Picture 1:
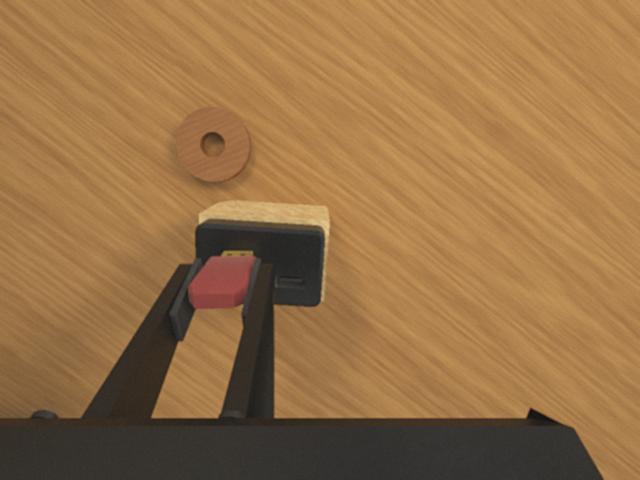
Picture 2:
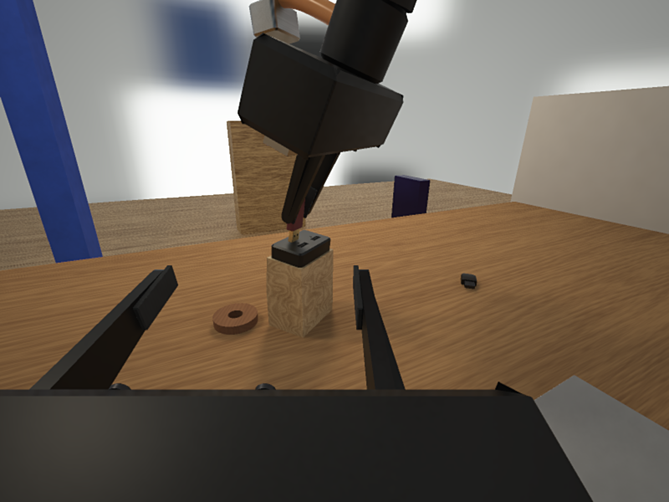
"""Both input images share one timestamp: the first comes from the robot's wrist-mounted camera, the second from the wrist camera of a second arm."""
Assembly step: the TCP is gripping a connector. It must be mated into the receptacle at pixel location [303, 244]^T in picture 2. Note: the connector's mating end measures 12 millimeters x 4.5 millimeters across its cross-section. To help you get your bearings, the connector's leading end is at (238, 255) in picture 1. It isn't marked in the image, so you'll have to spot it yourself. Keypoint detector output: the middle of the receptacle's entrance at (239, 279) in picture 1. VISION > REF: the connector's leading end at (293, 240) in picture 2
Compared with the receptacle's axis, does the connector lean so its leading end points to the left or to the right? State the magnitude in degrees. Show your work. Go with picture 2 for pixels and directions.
Leading end at (293, 240)
10 mm back along its center line: (294, 230)
If it were straight, that would be at (293, 230)
The difference has a component of 0.4 px to the right
At about 1.09 px/mm, that's 0.4 / 1.09 = 0.4 mm
Its back end leans asin(0.4 / 10) = 2° that way, so its leading end points to the left
So: 2° left

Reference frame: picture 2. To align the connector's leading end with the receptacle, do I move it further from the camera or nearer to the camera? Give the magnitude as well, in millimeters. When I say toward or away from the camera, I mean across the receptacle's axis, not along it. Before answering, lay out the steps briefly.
Picture 2: leading end at (293, 240), receptacle at (303, 244)
Picture 1: leading end at (238, 255), receptacle at (239, 279)
Let g be the gap along the axis, d the offset away from picture 2's camera, and s the offset to the right in picture 2
s ≈ -9.1 mm
In picture 2 it looks 3.5 mm out along the axis: 0.92 g + 0.39 d + 0.01 s = 3.5
In picture 1 it looks -8.4 mm out along the axis: 0.37 g - 0.81 d + 0.45 s = -8.4
Solving: g = 1.4 mm, d = 5.9 mm
So: 5.9 mm nearer

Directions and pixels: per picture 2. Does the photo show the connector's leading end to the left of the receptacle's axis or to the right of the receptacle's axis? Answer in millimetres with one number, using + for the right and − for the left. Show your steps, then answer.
Leading end at (293, 240), receptacle at (303, 244)
Gap along the axis ≈ 1.3 mm
Pushed straight in, it lands at (293, 241)
Its miss has a component of 9.8 px to the left
Scale that way ≈ 1.08 px/mm
Offset = 9.8 / 1.08 = 9.1 mm
So: -9.1
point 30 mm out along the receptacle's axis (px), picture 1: (222, 306)
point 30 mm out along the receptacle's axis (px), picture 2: (305, 213)
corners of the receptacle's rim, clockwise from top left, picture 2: (296, 246), (304, 242), (309, 243), (301, 247)
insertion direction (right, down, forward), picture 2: [-0.10, 0.91, 0.40]
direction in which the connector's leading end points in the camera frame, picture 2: [-0.14, 0.91, 0.38]
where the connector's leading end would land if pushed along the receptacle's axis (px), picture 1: (239, 255)
